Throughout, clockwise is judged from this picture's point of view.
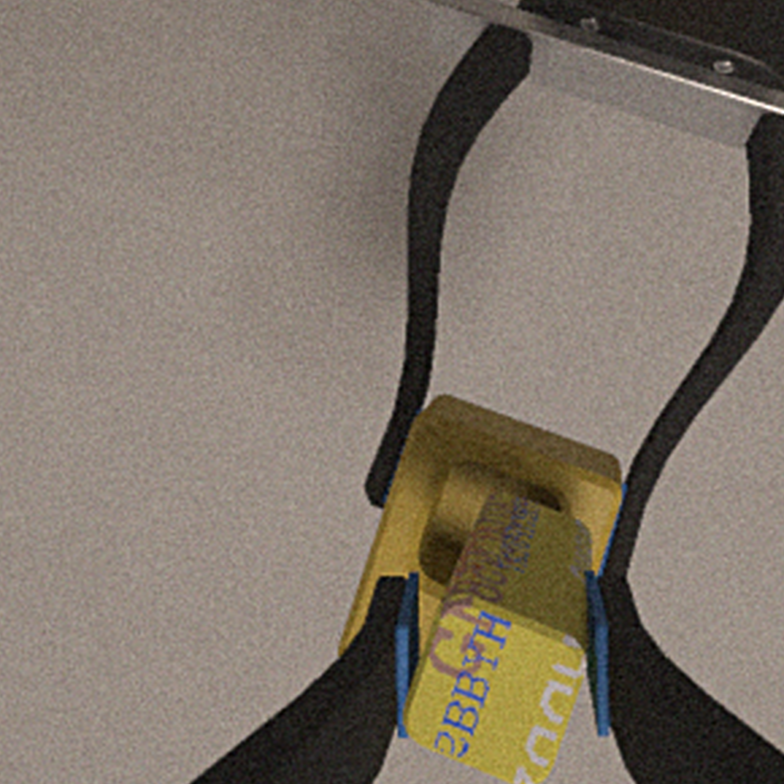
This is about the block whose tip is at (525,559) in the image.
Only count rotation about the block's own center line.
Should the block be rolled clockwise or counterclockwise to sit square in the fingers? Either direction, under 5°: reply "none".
Counterclockwise
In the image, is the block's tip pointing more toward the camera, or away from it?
Away
